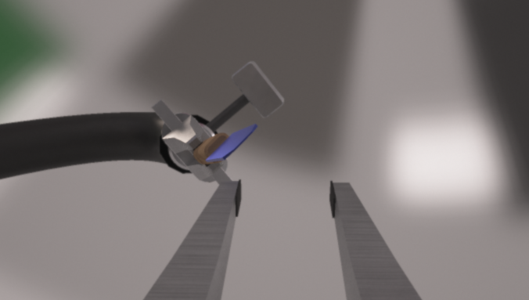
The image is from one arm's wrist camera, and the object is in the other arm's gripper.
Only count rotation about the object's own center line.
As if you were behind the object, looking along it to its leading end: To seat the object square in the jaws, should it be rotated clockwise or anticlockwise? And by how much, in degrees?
4° anticlockwise
